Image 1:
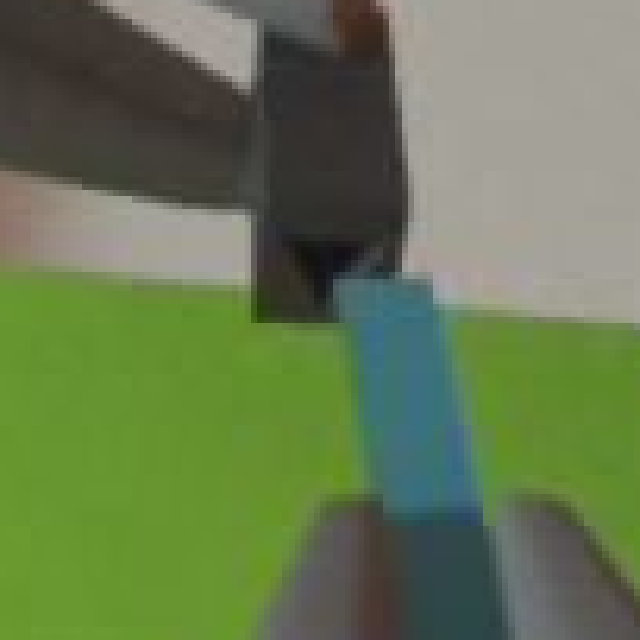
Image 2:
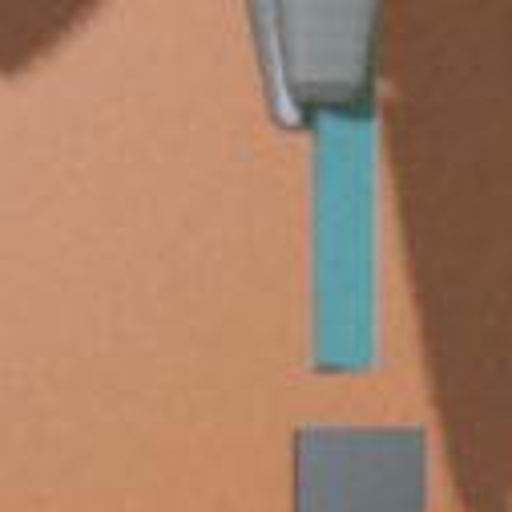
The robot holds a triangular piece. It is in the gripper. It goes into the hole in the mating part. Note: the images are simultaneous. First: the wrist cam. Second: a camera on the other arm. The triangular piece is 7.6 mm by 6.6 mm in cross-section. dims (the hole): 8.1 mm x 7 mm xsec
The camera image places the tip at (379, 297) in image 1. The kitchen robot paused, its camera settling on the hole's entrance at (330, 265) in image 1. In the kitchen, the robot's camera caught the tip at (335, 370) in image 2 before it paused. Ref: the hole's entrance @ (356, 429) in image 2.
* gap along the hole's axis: 6.2 mm
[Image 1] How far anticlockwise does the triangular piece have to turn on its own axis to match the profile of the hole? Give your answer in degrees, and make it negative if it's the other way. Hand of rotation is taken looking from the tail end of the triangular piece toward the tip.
-5
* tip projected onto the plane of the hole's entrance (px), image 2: (335, 429)
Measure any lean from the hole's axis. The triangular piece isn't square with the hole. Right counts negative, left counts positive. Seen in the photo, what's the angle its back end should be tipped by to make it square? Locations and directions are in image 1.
3°
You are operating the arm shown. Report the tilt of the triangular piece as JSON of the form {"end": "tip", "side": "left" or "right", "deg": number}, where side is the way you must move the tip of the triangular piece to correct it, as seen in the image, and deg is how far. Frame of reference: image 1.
{"end": "tip", "side": "right", "deg": 3}
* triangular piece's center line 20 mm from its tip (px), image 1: (413, 475)
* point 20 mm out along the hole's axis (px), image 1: (341, 431)
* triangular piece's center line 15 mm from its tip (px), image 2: (335, 230)
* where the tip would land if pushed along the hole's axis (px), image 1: (375, 249)
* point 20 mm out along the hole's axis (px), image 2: (357, 235)
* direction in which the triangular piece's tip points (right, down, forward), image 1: [-0.07, -0.62, 0.78]
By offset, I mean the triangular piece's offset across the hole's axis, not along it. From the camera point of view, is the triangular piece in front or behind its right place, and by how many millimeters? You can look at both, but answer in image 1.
In front, 1.3 mm
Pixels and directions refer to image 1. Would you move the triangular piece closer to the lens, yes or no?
No
